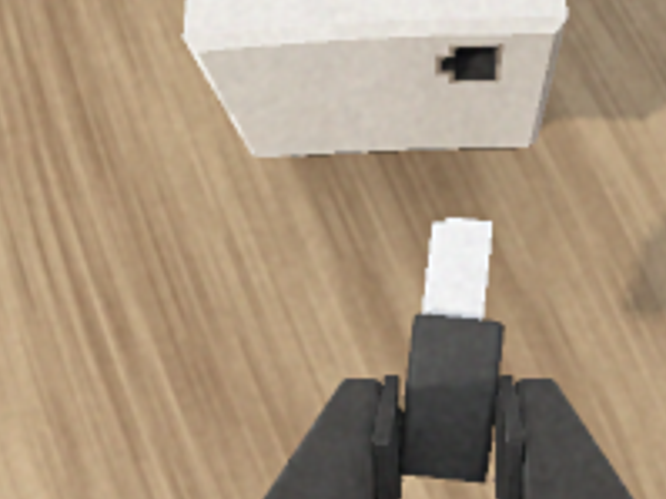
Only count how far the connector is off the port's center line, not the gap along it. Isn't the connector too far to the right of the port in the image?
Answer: No

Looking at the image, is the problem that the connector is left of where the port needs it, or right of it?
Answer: It's left of it.

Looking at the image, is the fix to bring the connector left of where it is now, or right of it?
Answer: The fix is to bring it right.

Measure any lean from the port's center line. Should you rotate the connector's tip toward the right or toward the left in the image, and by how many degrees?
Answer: Toward the left, 8°

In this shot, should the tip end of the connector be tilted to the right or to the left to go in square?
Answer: It should be tilted to the left.
